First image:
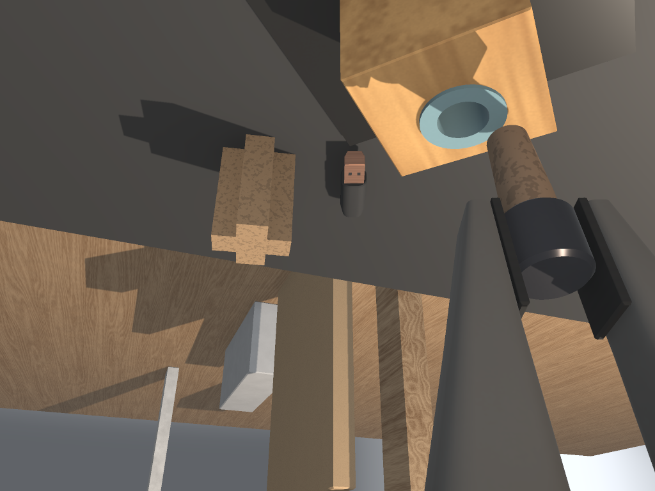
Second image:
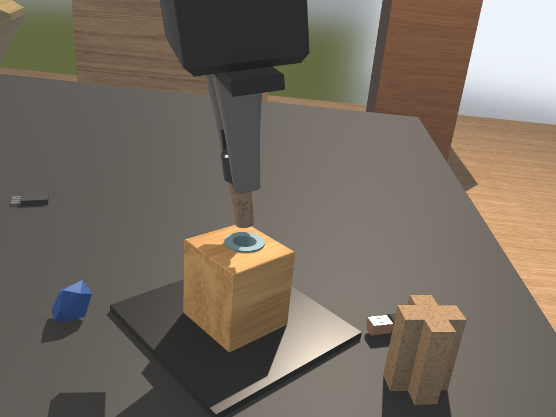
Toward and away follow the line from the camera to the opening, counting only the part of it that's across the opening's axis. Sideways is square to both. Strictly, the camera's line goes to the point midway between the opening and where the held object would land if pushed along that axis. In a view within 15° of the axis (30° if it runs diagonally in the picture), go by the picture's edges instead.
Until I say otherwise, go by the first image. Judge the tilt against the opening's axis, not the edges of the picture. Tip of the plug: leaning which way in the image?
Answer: Left
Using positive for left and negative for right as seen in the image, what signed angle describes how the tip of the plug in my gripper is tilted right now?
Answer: 4°
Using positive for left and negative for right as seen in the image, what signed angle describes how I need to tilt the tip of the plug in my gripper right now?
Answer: -4°
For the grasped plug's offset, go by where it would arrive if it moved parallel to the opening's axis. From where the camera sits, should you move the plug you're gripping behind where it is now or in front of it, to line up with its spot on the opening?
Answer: In front
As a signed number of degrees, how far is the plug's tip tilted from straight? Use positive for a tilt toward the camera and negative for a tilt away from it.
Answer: -9°
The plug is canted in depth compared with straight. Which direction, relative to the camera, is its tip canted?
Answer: Away from the camera
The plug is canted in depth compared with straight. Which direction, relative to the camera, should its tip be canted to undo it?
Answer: Toward the camera
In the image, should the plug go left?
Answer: Yes
